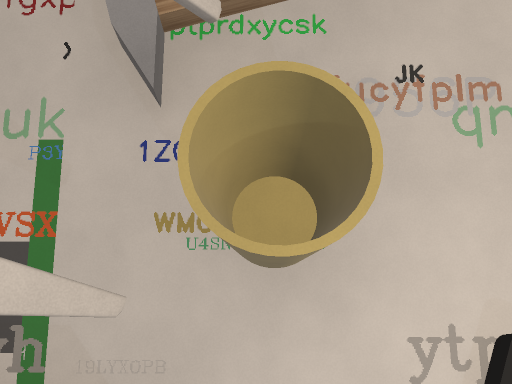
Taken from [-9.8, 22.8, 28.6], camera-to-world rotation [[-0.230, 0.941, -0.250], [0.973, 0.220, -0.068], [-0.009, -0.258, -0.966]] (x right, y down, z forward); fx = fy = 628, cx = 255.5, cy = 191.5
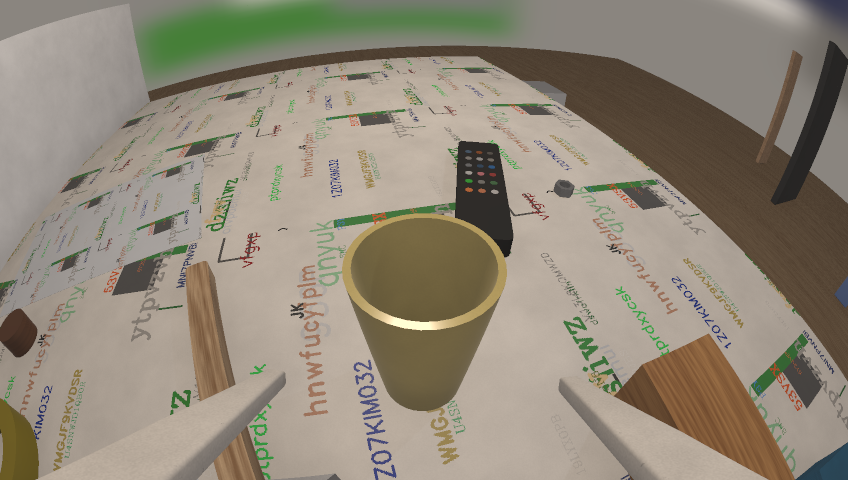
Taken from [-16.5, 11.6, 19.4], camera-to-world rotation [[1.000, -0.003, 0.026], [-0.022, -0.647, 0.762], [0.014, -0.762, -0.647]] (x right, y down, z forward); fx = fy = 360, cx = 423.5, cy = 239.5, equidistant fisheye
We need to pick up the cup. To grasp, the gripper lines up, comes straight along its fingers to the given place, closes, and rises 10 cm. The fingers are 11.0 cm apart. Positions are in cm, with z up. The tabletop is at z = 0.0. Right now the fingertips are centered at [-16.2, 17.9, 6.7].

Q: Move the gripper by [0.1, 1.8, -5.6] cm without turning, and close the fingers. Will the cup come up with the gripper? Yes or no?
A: No
